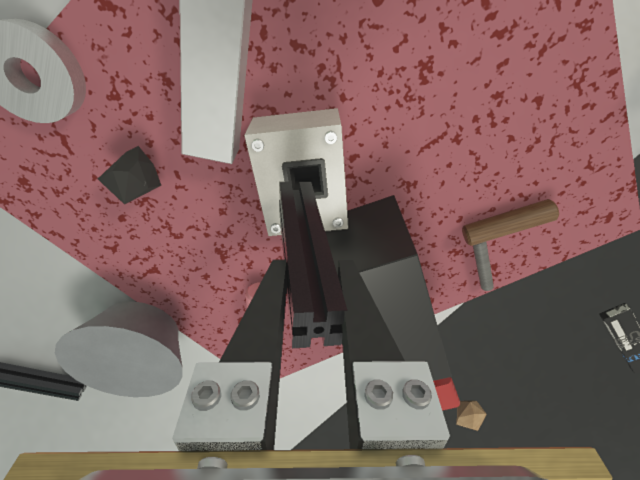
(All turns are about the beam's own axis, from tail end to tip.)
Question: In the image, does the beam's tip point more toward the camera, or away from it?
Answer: away
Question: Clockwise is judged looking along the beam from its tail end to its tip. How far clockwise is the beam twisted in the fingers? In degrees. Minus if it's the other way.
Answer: +4
